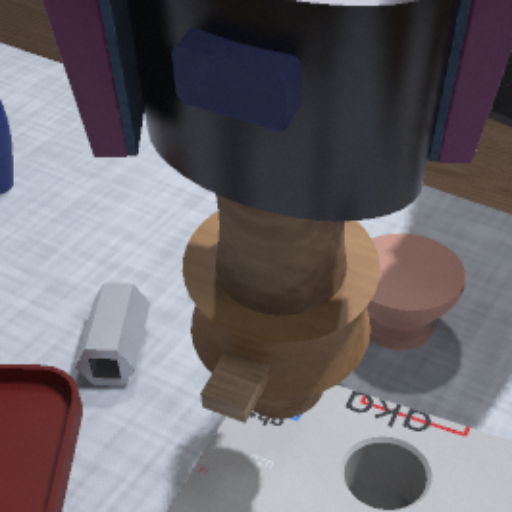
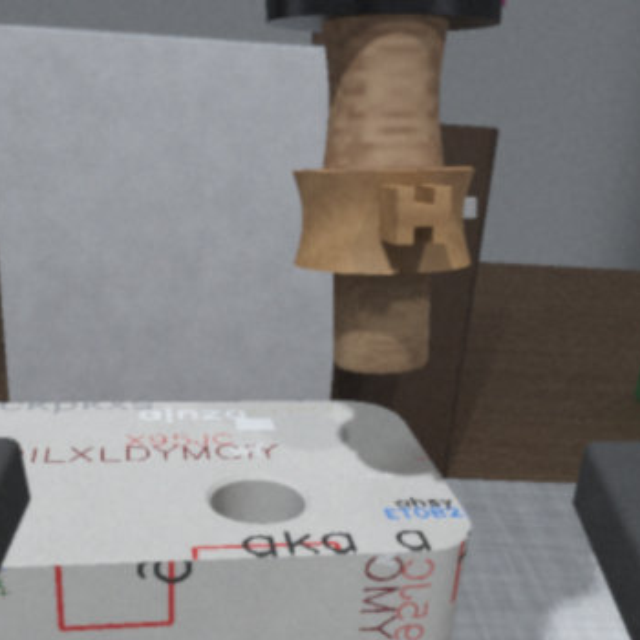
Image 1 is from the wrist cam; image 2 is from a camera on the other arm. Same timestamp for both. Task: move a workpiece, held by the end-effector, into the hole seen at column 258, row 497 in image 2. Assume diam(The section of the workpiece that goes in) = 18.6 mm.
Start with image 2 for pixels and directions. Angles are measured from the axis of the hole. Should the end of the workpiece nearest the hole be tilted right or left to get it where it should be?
left
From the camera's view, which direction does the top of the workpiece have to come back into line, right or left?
Right
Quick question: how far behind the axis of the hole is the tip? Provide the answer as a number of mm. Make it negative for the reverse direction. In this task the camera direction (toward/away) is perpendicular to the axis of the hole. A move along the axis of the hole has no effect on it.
11.1
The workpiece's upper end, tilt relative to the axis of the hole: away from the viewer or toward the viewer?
Away
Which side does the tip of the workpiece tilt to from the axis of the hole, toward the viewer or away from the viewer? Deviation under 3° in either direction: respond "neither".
Toward
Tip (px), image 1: [280, 382]
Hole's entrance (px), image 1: [385, 472]
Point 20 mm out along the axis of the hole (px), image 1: [395, 417]
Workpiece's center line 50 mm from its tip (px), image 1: [282, 205]
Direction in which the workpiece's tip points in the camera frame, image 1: [-0.02, 0.53, 0.85]
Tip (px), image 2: [379, 362]
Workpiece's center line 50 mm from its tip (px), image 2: [383, 90]
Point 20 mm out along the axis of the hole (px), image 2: [263, 404]
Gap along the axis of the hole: 26.3 mm
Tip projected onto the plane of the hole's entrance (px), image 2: [366, 480]
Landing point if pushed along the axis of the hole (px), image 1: [279, 458]
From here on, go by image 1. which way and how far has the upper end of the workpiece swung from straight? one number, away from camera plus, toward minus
-8°
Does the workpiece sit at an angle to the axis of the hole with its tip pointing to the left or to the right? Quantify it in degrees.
Left, 1°
